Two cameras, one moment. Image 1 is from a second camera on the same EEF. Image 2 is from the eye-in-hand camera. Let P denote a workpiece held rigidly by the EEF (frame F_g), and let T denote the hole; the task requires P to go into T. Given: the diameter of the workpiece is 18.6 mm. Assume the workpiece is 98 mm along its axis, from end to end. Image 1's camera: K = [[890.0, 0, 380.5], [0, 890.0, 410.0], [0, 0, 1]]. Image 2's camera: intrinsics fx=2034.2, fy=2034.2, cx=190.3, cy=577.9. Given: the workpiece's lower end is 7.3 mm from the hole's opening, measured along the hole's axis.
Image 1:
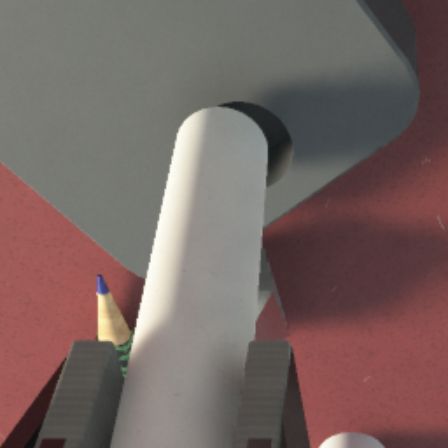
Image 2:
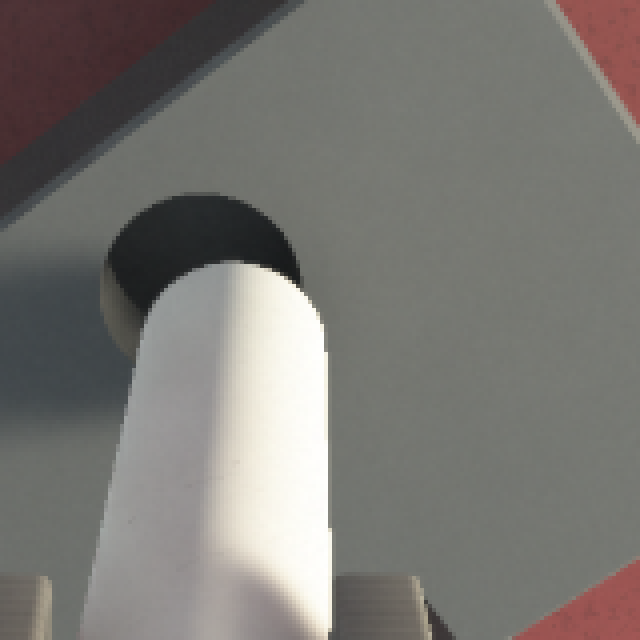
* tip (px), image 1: [222, 149]
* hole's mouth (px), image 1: [243, 147]
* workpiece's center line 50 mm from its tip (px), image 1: [200, 303]
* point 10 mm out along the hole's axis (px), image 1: [238, 172]
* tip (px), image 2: [232, 351]
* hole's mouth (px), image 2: [200, 292]
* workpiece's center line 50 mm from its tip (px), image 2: [212, 572]
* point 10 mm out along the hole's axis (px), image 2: [201, 325]
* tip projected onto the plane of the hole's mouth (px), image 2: [231, 326]
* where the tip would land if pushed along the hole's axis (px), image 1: [226, 131]
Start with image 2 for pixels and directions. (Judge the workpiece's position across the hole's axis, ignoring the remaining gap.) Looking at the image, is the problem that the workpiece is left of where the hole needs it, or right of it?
It's right of it.
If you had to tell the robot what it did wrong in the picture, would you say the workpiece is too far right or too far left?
I'd say it's too far right.
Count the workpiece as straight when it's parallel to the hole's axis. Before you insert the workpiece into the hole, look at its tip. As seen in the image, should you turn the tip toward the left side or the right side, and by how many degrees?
The left side, 3 degrees
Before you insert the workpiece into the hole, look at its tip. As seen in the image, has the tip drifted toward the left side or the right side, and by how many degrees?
The right side, 3 degrees
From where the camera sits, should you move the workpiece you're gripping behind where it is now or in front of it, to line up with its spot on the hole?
In front
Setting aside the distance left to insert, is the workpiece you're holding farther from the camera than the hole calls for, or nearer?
Farther
